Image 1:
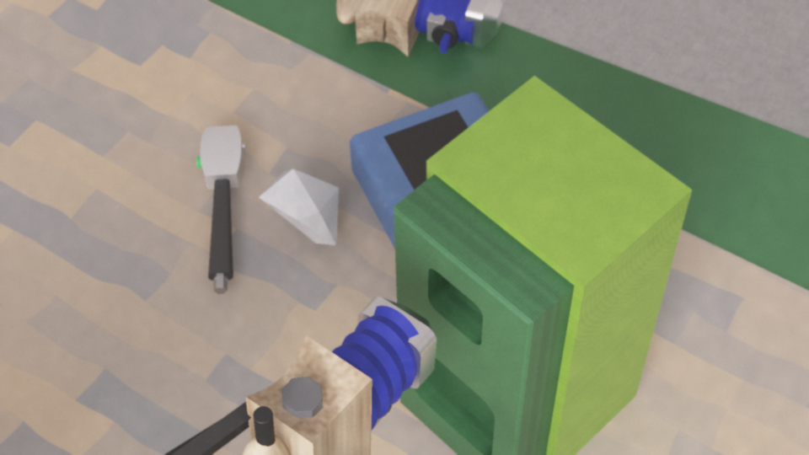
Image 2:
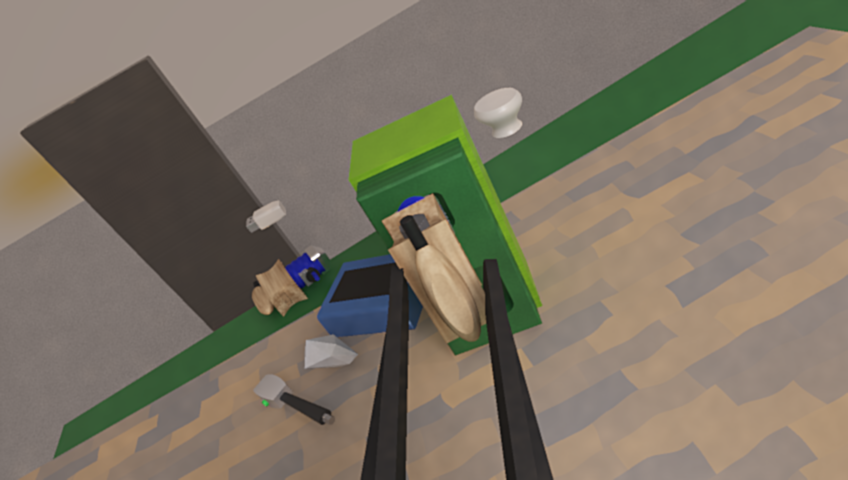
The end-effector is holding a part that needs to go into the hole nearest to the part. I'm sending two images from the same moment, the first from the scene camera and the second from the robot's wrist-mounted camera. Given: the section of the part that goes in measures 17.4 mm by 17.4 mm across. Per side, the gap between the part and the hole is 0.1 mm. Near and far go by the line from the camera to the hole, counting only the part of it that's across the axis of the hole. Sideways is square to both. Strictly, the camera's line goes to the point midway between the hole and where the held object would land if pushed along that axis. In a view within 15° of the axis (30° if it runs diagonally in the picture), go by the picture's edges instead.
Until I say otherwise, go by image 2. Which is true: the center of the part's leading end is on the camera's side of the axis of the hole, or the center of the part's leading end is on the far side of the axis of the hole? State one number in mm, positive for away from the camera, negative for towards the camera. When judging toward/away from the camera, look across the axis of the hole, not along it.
-8
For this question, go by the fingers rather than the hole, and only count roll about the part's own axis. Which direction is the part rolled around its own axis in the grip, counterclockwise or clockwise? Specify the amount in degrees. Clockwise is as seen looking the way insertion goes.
counterclockwise, 22.9°
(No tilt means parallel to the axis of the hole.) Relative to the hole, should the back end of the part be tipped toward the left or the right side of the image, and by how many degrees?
Toward the left side, 6.6 degrees
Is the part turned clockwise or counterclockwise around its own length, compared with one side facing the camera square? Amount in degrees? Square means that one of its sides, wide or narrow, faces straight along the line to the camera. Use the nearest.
counterclockwise, 7.8°
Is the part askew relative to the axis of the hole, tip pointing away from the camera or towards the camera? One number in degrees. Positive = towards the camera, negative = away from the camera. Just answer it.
-6.9
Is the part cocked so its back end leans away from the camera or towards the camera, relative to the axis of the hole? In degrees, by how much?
towards, 6.9°
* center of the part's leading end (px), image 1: x=414, y=322
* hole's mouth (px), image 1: x=454, y=307
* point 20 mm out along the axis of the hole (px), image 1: x=393, y=360
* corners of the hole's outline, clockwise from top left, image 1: x=428, y=264, x=483, y=310, x=480, y=349, x=428, y=304
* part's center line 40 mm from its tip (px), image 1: x=300, y=446
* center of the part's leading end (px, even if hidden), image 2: x=420, y=218
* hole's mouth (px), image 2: x=427, y=216
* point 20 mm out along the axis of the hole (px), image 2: x=431, y=246
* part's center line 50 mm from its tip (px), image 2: x=448, y=293
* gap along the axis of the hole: 13 mm
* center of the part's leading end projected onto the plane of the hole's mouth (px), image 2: x=418, y=200
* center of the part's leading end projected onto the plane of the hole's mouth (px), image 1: x=455, y=288
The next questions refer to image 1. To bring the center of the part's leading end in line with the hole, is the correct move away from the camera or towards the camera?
away
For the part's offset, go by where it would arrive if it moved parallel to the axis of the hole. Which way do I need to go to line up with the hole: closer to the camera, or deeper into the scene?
Deeper into the scene.
